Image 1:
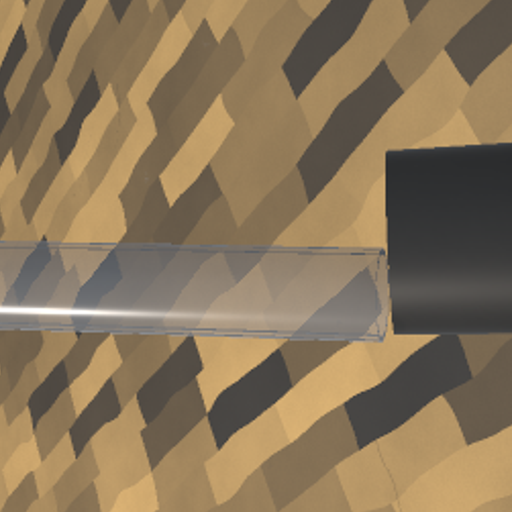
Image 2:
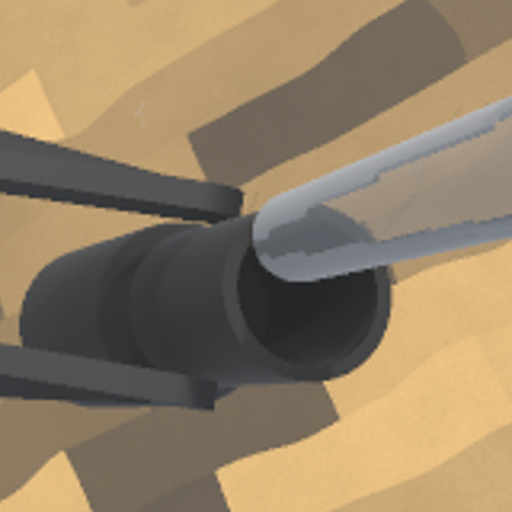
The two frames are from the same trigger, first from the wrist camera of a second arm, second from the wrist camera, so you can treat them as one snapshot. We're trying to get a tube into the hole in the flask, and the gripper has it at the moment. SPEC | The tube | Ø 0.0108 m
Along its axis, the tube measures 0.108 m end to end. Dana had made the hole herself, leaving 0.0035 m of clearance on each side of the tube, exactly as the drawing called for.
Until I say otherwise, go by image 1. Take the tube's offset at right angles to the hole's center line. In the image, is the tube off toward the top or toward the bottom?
Bottom

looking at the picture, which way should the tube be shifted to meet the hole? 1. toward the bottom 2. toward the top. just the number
2

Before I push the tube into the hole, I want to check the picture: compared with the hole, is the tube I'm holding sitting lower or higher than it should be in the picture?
lower

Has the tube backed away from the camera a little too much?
No

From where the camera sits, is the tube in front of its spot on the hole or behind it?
in front

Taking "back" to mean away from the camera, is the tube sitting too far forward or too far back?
too far forward

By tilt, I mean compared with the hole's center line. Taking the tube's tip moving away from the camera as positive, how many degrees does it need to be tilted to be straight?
-10°

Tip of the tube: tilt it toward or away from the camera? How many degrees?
Toward, 10°

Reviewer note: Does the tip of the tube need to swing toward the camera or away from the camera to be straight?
The tip needs to swing 10° toward the camera.

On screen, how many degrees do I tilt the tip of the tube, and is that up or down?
3°, up

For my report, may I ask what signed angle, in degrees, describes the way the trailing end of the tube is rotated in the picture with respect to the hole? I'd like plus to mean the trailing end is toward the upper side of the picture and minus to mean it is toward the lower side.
+3°
